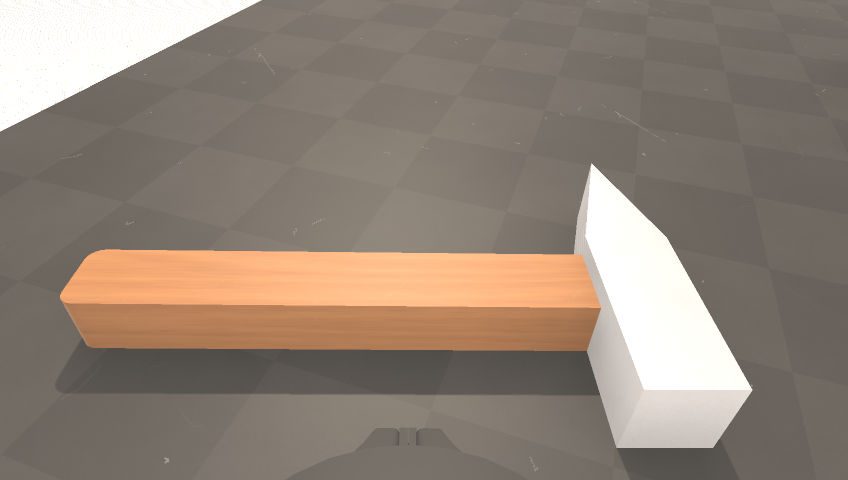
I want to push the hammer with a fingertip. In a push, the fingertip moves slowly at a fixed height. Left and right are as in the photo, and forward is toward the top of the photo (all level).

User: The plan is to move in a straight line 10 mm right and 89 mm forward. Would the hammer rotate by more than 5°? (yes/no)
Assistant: yes

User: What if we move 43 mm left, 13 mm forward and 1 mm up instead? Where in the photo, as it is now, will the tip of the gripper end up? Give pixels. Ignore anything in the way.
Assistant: (245, 388)

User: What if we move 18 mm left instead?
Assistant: (334, 436)
